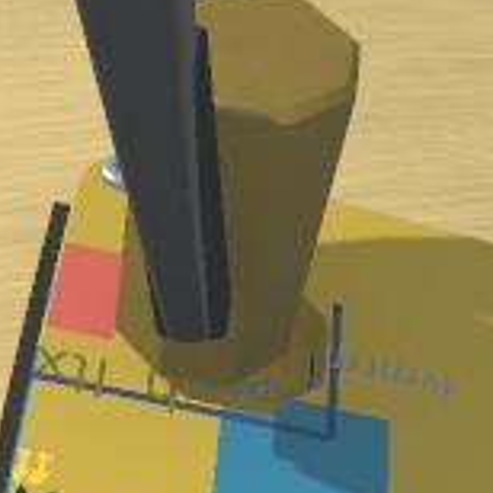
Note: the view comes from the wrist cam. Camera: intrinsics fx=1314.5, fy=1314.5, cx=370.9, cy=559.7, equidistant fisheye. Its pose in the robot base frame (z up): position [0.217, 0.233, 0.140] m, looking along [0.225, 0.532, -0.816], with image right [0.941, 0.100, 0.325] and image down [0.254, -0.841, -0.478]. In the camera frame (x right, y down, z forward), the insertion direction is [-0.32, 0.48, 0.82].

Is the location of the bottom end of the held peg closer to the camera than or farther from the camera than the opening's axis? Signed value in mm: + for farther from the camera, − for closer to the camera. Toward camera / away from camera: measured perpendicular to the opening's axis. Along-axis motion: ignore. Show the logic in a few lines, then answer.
Tip at (203, 320), opening at (234, 330)
Gap along the axis ≈ 2.2 mm
Pushed straight in, it lands at (199, 331)
Its miss has a component of 13.3 px closer to the camera
Scale that way ≈ 6.23 px/mm
Offset = 13.3 / 6.23 = 2.1 mm
Answer: -2.1
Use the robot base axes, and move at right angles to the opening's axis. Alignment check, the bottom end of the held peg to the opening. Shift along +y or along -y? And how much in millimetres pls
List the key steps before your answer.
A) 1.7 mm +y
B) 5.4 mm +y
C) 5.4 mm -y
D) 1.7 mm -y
Move right ≈ 3.9 mm, along [0.99, -0.10, 0.00]
Move farther from the camera ≈ 2.1 mm, along [0.10, 0.99, 0.00]
y: 3.9 × -0.1 + 2.1 × 0.99 = 1.7 mm
Answer: A
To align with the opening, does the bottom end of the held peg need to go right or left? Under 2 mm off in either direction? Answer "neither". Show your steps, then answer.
Tip at (203, 320), opening at (234, 330)
Gap along the axis ≈ 2.2 mm
Pushed straight in, it lands at (199, 331)
Its miss has a component of 32.5 px left
Scale that way ≈ 8.25 px/mm
Offset = 32.5 / 8.25 = 3.9 mm
Answer: Right
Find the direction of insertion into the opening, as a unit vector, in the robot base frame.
[0.00, 0.00, -1.00]
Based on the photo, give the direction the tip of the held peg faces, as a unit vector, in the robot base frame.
[0.11, 0.00, -0.99]
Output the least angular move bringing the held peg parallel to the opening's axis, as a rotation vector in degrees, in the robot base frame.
[0, 7, 0]
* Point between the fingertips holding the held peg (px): (210, 225)
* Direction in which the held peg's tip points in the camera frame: [-0.22, 0.50, 0.84]
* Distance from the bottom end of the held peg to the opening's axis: 4.5 mm
